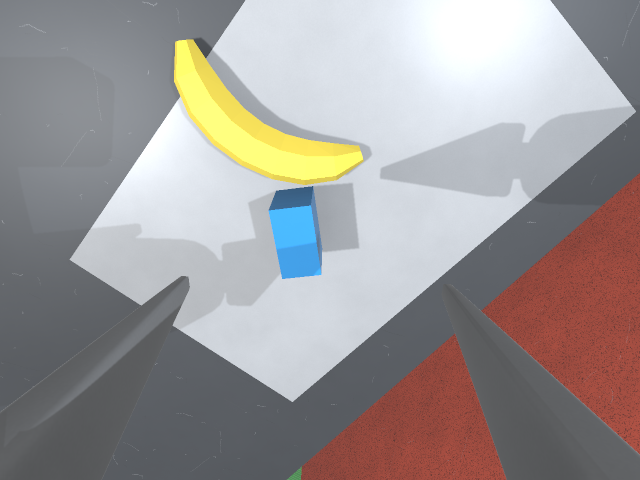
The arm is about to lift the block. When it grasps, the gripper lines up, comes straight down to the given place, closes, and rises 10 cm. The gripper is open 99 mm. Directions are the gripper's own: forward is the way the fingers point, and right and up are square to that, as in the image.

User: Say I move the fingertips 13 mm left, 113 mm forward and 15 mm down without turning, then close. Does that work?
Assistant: Yes

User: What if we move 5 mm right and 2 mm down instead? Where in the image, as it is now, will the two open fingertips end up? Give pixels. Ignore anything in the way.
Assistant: [202, 287] and [453, 295]

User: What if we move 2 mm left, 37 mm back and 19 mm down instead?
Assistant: [152, 391] and [457, 401]
